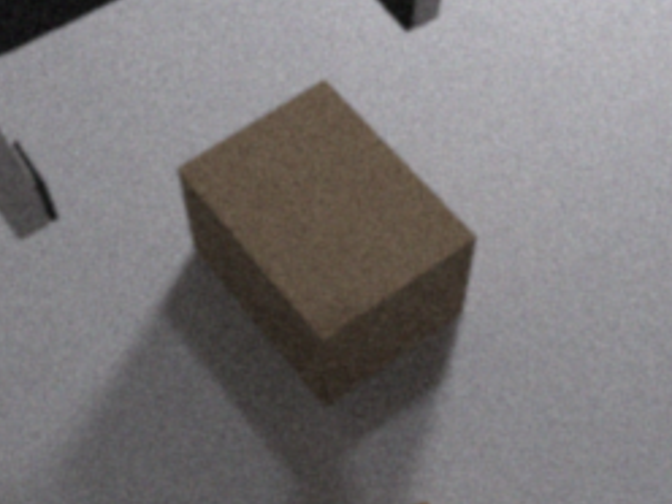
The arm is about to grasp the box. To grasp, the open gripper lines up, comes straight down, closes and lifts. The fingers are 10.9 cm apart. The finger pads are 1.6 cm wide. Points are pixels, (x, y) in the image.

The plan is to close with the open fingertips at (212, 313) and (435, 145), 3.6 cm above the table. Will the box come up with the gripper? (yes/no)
yes
